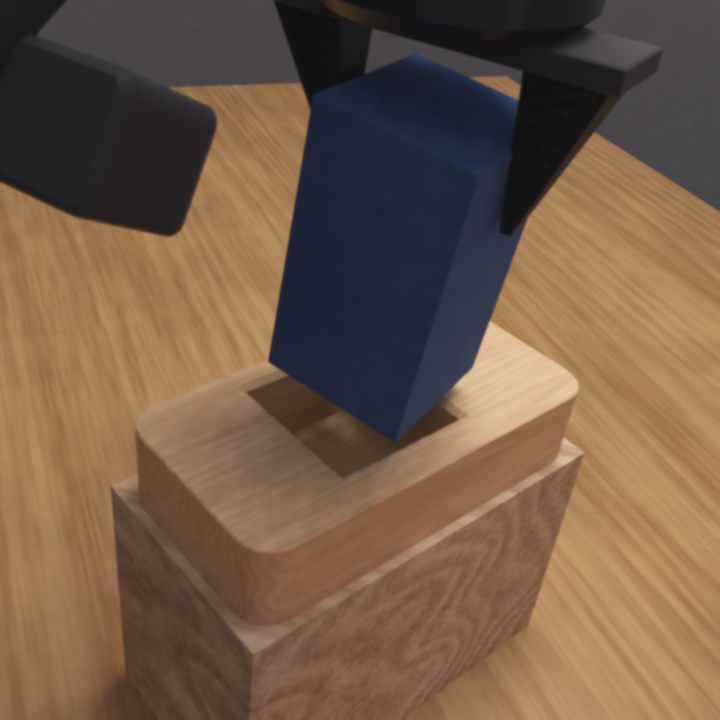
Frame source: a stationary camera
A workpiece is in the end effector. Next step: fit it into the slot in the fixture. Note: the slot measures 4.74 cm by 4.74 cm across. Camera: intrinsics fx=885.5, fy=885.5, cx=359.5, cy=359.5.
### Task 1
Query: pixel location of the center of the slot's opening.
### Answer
(353, 400)
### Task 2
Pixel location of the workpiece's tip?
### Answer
(372, 367)
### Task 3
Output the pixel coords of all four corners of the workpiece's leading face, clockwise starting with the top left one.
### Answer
(271, 364), (355, 304), (468, 370), (393, 441)
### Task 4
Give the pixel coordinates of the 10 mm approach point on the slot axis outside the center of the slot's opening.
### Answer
(356, 374)
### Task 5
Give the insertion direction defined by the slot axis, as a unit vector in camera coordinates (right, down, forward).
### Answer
[-0.10, 0.82, 0.57]
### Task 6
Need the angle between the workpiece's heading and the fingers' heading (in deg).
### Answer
8°
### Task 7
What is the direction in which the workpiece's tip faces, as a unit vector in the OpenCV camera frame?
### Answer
[-0.19, 0.75, 0.64]
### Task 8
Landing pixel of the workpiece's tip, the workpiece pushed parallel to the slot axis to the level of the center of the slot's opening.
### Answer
(369, 393)
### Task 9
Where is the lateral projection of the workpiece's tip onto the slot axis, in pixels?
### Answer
(356, 374)
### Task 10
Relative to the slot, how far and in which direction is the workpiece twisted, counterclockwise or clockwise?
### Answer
It's twisted 15° counterclockwise.
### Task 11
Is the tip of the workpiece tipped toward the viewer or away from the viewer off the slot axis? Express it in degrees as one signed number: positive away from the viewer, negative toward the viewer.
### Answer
5
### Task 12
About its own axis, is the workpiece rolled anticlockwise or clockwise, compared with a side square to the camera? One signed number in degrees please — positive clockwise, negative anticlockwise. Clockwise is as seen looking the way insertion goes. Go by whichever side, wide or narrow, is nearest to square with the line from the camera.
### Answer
24
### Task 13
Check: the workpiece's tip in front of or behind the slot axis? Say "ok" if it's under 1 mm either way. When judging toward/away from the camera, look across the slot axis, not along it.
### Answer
behind
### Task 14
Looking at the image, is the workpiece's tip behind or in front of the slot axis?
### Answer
behind
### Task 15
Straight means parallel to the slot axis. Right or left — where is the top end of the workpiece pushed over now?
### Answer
It is pushed over to the right.
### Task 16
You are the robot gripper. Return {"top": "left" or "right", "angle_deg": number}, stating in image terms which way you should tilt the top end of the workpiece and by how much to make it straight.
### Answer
{"top": "left", "angle_deg": 6}
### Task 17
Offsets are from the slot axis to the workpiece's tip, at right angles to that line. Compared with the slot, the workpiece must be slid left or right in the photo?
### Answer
Left
